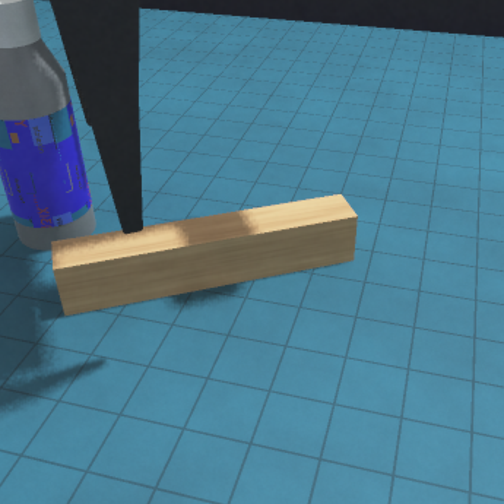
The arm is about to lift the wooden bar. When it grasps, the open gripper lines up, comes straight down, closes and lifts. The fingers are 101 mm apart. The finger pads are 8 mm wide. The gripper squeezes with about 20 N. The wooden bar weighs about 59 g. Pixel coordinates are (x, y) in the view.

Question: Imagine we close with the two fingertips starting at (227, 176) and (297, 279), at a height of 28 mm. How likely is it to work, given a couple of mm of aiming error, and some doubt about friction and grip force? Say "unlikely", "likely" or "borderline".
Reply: borderline
